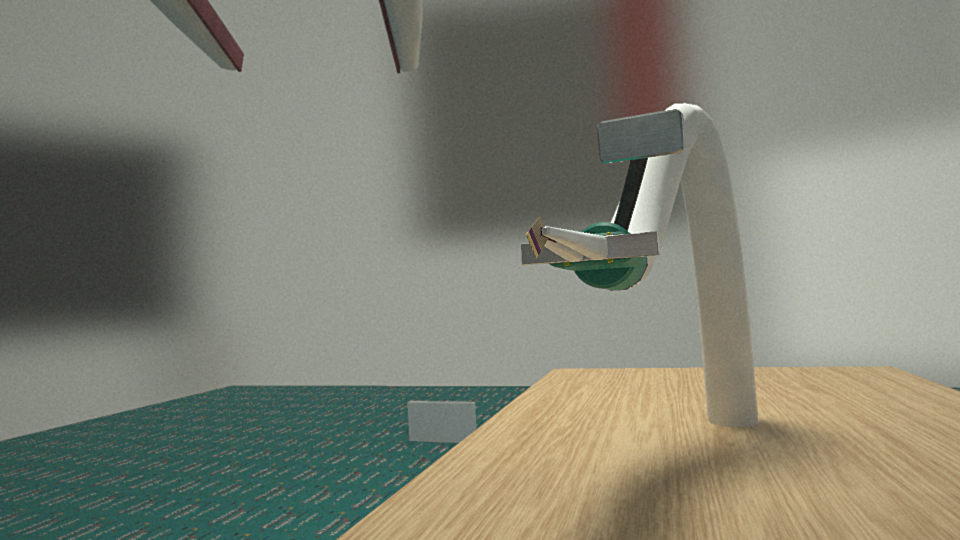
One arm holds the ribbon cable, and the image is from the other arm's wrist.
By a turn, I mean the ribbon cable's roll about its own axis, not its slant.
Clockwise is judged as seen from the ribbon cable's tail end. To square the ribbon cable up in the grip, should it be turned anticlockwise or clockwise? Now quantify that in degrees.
10° anticlockwise
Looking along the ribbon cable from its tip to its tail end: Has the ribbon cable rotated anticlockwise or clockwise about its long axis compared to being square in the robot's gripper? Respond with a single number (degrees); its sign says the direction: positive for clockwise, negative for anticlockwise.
-10
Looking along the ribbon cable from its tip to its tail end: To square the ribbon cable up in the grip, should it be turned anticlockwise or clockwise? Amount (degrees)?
10° clockwise
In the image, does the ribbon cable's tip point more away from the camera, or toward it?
toward
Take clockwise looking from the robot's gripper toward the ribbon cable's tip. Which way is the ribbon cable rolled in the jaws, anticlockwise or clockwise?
clockwise
